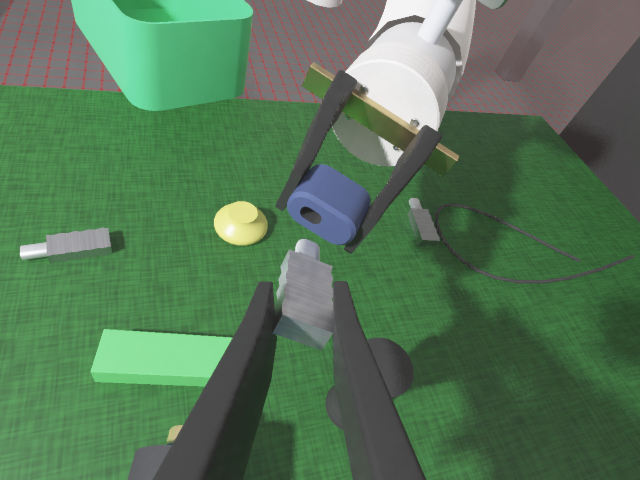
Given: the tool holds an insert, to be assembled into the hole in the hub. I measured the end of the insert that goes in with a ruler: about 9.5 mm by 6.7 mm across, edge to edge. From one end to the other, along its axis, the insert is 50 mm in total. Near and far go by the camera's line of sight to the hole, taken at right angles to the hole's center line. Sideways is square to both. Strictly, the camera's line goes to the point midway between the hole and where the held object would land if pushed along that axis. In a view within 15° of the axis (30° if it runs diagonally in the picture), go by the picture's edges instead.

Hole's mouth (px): (310, 215)

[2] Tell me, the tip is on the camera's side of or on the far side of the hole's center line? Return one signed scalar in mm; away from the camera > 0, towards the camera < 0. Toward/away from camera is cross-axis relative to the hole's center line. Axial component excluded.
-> +3

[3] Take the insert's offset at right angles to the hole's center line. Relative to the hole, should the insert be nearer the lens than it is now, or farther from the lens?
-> Nearer

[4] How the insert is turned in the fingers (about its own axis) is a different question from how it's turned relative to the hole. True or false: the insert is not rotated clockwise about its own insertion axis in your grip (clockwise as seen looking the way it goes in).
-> False

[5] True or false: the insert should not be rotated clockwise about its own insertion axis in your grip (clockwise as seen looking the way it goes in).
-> True

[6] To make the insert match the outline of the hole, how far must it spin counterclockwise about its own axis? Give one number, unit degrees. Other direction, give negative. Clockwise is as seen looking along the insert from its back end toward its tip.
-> -2
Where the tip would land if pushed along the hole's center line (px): (319, 226)
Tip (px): (307, 247)

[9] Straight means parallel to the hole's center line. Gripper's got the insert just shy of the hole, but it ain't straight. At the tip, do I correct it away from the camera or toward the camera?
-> Toward

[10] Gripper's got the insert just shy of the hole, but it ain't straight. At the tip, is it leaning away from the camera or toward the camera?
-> Away
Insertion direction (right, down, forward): [0.36, -0.64, 0.68]
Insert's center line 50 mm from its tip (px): (302, 332)
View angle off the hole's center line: 45°
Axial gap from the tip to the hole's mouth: 13 mm

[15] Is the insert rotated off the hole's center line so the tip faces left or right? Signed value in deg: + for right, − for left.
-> -13
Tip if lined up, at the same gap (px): (297, 236)
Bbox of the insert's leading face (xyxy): [296, 238, 318, 255]
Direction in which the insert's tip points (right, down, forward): [0.00, -0.49, 0.87]

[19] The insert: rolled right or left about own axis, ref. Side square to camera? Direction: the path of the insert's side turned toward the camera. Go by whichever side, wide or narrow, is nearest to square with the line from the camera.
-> Right
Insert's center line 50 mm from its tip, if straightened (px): (247, 349)
